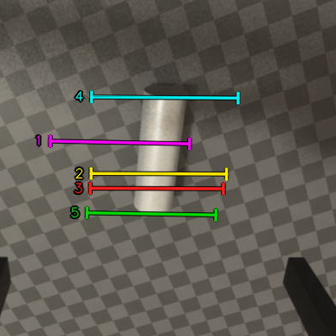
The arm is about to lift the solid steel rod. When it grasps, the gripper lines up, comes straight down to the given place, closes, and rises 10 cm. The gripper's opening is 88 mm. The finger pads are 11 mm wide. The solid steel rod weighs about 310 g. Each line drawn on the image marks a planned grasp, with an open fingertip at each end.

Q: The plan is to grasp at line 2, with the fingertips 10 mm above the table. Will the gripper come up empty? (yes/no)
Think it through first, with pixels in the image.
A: Open fingertips: (91, 173) and (226, 174)
Way in: clear.
The fingers overlap it by 15 mm from their tips.
Width at the pads: 24 mm
Once gripped, the pads press on it head-on.
Weight: about 310 g
Center of mass: (158, 151), 17 mm horizontally from the middle of where it's gripped
The pads can hold that.
Answer: no
